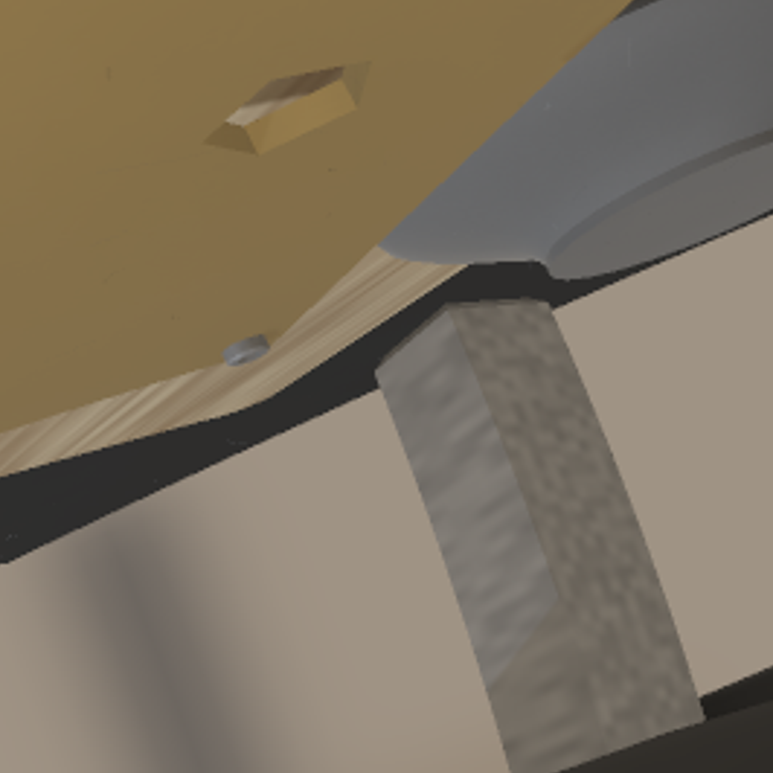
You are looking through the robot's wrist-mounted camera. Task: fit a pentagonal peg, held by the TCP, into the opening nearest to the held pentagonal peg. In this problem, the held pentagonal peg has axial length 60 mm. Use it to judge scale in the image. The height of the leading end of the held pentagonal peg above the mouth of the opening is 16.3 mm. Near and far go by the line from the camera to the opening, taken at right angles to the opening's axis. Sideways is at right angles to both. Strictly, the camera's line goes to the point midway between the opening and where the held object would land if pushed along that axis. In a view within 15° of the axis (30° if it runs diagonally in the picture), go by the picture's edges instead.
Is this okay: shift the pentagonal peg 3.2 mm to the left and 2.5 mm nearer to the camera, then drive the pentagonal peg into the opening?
Not yet. Swing the pentagonal peg's back end 15 degrees further from the camera, pivoting on its tip. Then make that move, and slide it straight in.

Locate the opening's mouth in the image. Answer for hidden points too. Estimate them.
(292,110)

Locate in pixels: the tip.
(461,336)

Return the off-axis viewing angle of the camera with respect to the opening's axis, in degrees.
71 degrees

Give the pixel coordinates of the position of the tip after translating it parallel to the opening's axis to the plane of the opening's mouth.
(344,100)
